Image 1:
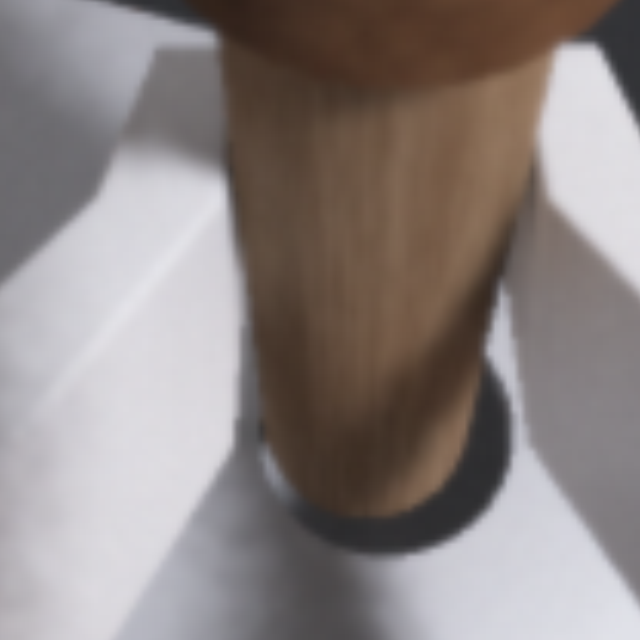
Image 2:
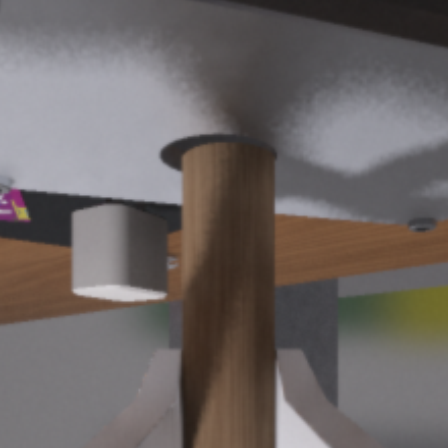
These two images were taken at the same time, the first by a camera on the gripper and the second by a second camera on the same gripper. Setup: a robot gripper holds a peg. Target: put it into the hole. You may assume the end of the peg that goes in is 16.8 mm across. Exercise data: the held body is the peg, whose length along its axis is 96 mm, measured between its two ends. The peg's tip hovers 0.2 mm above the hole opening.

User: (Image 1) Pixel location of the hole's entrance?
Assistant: (387, 429)
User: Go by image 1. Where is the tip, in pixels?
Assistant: (365, 416)
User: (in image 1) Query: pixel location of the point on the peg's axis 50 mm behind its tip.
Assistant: (379, 159)
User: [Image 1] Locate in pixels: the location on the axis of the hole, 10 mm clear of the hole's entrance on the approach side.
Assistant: (390, 391)
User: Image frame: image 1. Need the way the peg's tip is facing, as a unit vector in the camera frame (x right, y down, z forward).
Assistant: [-0.02, 0.43, 0.90]
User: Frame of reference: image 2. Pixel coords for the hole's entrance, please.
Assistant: (218, 157)
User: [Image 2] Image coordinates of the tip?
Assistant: (228, 160)
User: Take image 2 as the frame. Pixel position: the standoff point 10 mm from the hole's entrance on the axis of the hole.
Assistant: (218, 213)
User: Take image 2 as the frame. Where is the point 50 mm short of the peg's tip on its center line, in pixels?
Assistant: (228, 436)
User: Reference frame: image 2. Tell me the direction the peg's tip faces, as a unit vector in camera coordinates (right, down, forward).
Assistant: [0.00, -1.00, -0.01]
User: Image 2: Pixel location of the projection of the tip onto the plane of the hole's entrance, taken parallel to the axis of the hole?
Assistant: (228, 159)
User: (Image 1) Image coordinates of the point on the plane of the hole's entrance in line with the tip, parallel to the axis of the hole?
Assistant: (365, 417)
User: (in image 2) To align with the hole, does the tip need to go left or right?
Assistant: Left
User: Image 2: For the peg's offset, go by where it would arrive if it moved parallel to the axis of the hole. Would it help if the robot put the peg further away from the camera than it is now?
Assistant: No
